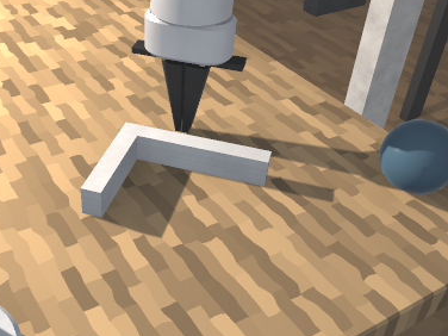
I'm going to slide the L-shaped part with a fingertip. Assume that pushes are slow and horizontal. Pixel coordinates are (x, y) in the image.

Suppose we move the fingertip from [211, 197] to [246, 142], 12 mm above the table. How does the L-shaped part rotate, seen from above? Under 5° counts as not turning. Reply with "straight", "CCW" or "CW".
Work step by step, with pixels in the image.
In the image, it goes mostly up.
The center of mass is at [162, 160].
The push's line passes right of the center of mass.
Pushing up, right of the center of mass, turns it counterclockwise.
Answer: CCW
